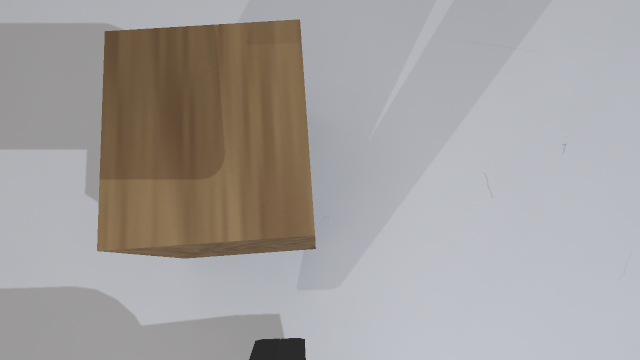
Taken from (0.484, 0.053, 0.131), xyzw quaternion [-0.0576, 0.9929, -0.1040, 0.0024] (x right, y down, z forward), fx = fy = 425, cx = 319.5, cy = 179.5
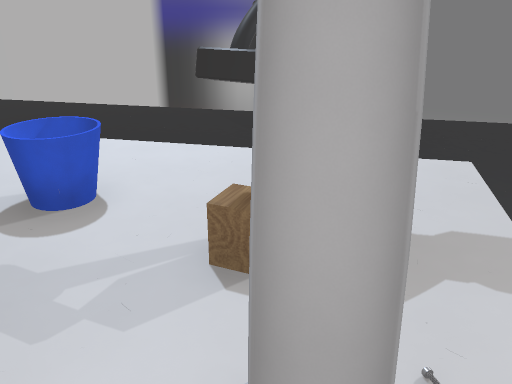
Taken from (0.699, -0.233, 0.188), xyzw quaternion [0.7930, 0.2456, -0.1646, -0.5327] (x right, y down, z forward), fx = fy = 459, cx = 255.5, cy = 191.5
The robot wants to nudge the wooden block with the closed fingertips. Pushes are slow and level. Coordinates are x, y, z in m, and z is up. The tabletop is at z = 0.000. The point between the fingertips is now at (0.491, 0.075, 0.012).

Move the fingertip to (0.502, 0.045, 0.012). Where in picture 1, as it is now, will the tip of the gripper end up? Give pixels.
(254, 231)

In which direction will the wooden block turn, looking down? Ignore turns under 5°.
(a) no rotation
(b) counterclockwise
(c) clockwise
a
